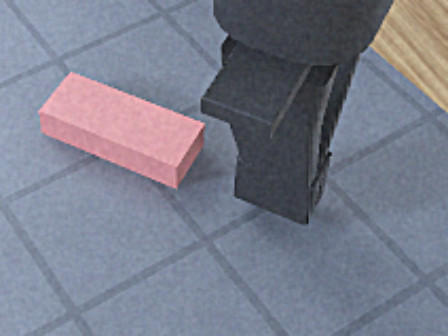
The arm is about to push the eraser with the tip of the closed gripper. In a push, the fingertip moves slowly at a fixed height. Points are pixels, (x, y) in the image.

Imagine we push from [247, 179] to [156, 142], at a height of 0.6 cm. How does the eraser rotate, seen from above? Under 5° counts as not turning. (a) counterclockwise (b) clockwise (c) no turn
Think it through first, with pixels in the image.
In the image, it goes mostly left.
The center of mass is at [121, 128].
The push's line passes through the center of mass.
Pushing left, through the center of mass, slides it with almost no turn.
Answer: c
